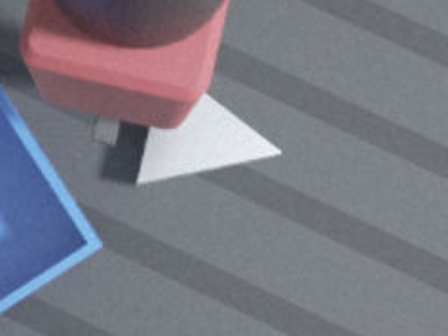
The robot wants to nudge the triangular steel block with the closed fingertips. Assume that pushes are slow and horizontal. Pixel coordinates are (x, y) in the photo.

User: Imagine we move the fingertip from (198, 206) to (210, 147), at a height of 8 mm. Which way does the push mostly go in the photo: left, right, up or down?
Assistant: up

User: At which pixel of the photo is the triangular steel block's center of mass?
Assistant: (192, 135)

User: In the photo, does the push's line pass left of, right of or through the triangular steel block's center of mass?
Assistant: Right of it

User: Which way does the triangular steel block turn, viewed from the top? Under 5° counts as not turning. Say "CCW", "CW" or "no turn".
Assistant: CCW
